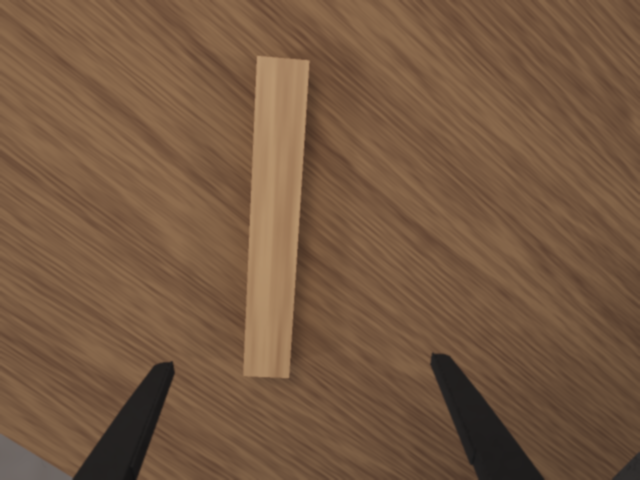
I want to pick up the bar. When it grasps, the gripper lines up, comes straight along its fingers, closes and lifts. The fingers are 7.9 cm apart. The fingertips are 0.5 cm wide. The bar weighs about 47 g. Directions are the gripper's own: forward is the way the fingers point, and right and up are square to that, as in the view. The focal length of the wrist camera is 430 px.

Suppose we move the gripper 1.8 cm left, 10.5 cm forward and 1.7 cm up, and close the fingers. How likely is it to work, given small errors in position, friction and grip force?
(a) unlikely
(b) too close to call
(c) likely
b

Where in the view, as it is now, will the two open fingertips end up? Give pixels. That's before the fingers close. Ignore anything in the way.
(187, 197) and (343, 194)

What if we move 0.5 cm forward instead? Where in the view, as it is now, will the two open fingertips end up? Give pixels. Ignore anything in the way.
(178, 355) and (426, 347)

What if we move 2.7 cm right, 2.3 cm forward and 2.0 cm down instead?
(271, 361) and (478, 354)

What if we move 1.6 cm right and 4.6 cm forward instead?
(242, 285) and (437, 280)

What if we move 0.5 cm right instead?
(189, 366) and (445, 357)
